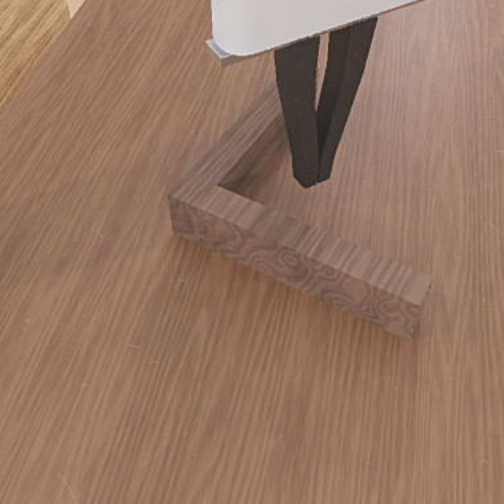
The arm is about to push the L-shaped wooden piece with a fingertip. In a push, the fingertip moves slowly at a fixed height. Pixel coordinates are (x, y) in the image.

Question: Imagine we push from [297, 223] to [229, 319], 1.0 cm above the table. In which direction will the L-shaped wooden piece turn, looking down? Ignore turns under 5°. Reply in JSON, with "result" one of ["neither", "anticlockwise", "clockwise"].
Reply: {"result": "clockwise"}

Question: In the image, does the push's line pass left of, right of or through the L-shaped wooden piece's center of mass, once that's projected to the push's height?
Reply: Right of it

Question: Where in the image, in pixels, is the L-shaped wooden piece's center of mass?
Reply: [275, 193]

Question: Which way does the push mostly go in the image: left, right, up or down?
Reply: down
